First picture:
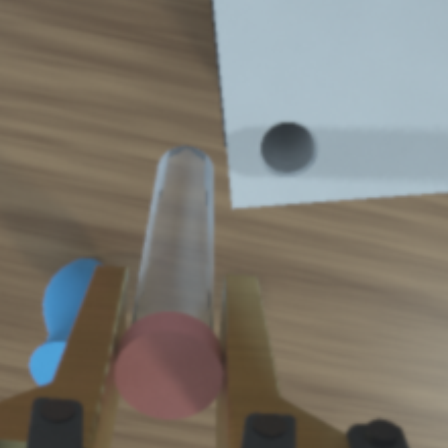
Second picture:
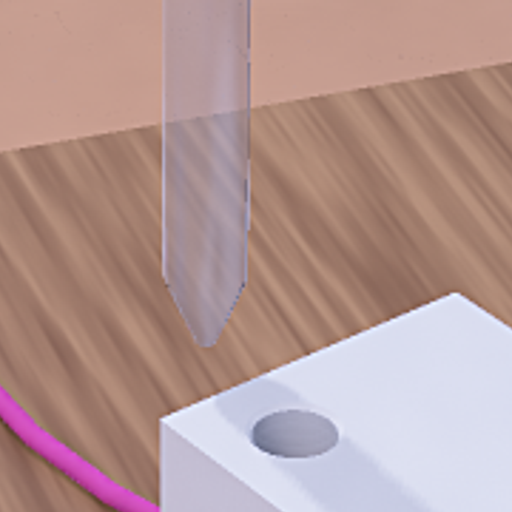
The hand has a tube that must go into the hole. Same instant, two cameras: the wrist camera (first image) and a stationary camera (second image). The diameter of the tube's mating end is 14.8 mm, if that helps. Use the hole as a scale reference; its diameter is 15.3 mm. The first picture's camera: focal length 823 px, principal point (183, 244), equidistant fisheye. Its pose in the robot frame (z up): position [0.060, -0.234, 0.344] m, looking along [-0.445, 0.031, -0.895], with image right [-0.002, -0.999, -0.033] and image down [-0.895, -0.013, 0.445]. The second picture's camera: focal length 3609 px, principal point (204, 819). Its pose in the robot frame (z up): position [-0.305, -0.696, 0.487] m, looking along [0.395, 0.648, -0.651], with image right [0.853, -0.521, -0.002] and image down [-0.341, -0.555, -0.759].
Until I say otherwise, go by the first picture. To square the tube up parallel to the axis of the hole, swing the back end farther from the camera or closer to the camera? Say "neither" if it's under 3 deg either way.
neither
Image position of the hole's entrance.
(287, 148)
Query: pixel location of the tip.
(187, 155)
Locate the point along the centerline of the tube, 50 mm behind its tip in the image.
(180, 232)
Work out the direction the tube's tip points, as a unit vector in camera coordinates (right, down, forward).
[0.03, -0.44, 0.90]
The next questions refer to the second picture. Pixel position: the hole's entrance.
(295, 429)
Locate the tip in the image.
(205, 341)
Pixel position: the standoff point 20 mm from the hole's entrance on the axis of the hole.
(296, 333)
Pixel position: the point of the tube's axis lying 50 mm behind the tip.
(206, 93)
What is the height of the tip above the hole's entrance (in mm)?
3.1 mm
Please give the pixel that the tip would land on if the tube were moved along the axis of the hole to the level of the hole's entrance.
(205, 355)
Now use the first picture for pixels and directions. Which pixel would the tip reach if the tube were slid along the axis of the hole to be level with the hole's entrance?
(187, 151)
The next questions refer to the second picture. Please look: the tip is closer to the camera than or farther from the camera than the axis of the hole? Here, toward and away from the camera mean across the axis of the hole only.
Farther
